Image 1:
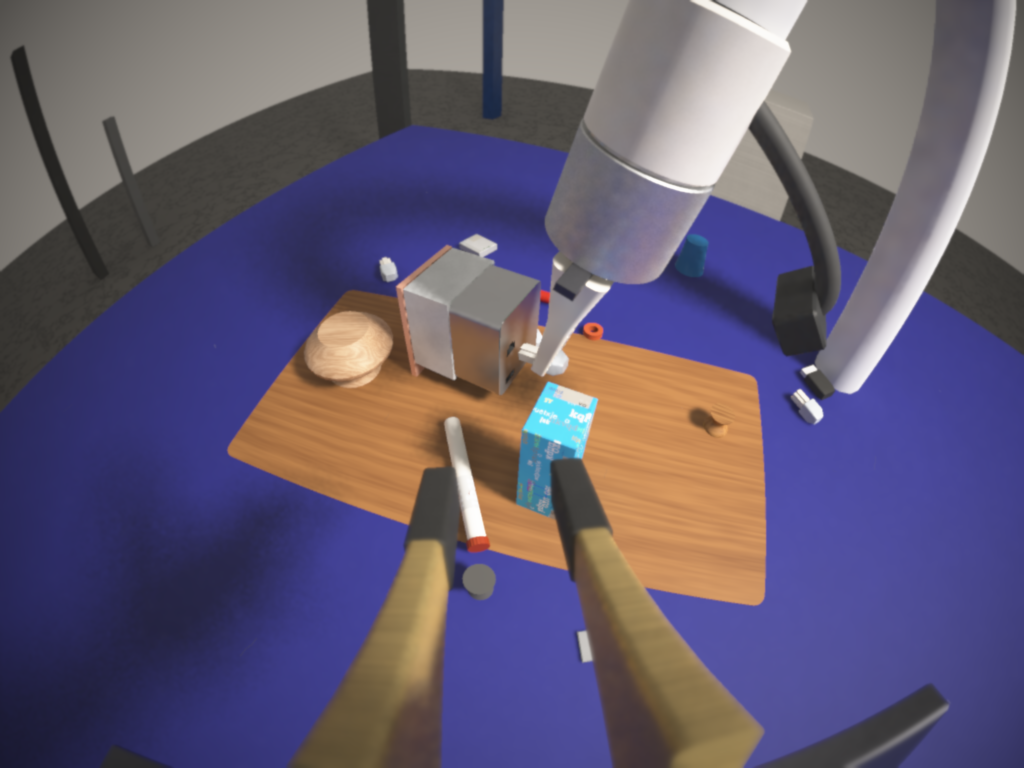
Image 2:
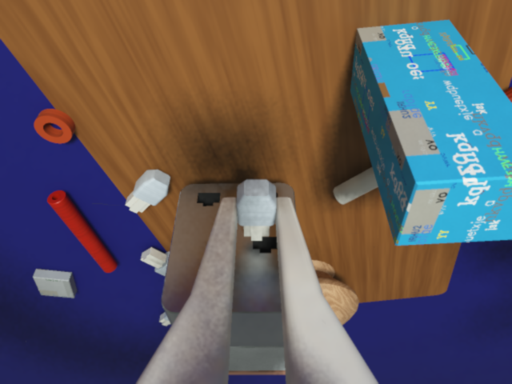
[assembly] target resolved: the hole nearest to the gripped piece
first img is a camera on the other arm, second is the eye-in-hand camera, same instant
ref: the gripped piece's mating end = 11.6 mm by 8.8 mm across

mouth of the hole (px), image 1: x=510, y=348
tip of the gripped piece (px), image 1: x=522, y=351
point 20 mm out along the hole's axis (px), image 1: x=535, y=358
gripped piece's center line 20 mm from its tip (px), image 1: x=547, y=359
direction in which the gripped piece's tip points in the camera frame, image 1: [-0.87, -0.32, 0.38]
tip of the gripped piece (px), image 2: x=256, y=230
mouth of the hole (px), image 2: x=265, y=242
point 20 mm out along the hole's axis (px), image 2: x=265, y=217
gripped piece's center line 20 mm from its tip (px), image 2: x=256, y=207
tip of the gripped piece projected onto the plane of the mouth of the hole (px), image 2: x=256, y=239
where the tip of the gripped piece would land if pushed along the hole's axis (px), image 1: x=513, y=347
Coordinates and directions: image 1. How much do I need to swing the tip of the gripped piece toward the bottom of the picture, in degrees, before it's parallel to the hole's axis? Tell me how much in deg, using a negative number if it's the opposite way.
-3
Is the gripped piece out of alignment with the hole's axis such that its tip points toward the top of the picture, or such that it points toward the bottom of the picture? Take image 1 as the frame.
down
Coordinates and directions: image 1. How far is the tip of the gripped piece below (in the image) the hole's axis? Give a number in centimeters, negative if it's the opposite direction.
-0.15
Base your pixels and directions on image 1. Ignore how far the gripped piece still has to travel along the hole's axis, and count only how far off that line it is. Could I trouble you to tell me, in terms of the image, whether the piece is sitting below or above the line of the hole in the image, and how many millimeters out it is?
Above, 1.5 mm
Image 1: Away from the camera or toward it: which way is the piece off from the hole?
away
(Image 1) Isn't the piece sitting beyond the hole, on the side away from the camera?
Yes
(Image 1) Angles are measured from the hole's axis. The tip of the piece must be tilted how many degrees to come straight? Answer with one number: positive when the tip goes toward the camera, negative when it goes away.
+5°
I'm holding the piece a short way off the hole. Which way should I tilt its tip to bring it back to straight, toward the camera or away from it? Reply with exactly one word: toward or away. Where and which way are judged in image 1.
toward
